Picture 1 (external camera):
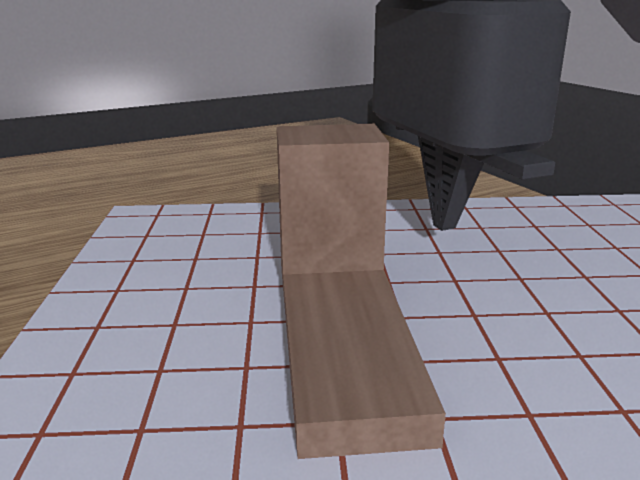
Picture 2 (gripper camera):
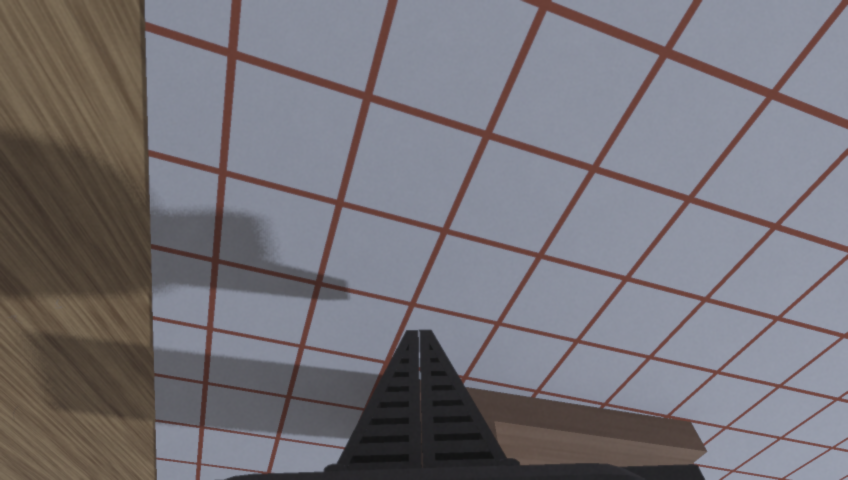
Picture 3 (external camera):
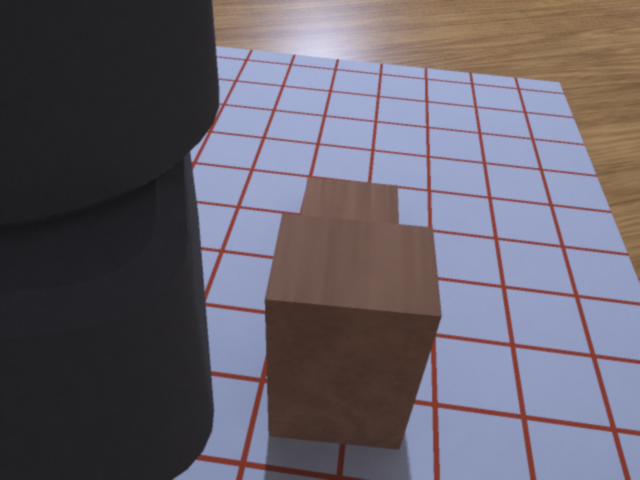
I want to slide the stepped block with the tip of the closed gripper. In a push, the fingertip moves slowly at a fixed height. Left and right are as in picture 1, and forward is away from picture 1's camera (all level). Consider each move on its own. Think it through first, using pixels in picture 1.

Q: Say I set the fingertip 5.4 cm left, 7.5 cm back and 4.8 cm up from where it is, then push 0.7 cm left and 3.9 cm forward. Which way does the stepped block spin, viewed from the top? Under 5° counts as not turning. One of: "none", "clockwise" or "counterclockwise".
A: Center of mass: [335, 253]
Path: [348, 187] to [329, 158]
The line of the push goes through the center of mass.
That leaves almost no lever to turn it.
Answer: none

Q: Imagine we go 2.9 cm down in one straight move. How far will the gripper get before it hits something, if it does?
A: Path of the gripper's tip: [444, 227] to [439, 276]
Height above the table: 1.6 cm to -1.3 cm
After 1.6 cm, a finger hits the table at [445, 251].
Answer: About 1.6 cm

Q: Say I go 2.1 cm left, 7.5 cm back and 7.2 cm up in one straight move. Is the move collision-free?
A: Path of the gripper's tip: [444, 227] to [440, 120]
Height above the table: 1.6 cm to 8.8 cm
Nothing is in the way.
Answer: Yes.

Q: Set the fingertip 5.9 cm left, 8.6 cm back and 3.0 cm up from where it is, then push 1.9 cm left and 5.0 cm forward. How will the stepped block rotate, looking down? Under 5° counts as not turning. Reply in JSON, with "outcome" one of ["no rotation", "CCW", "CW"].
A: Center of mass: [335, 253]
Path: [334, 243] to [290, 197]
Looking along the push, its line passes 1.3 cm left of the center of mass.
Pushing on the left turns it clockwise.
Answer: {"outcome": "CW"}

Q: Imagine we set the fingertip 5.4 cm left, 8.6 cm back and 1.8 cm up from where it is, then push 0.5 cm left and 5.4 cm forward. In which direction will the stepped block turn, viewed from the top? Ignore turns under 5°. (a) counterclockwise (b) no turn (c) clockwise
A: Center of mass: [335, 253]
Path: [347, 271] to [331, 218]
Looking along the push, its line passes 0.1 cm right of the center of mass.
That leaves almost no lever to turn it.
Answer: b

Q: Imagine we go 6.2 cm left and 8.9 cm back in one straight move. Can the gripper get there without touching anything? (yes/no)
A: Path of the gripper's tip: [444, 227] to [326, 317]
Height above the table: 1.6 cm to 1.6 cm
After 1.8 cm, the body of the gripper hits the stepped block at [374, 127].
Answer: no
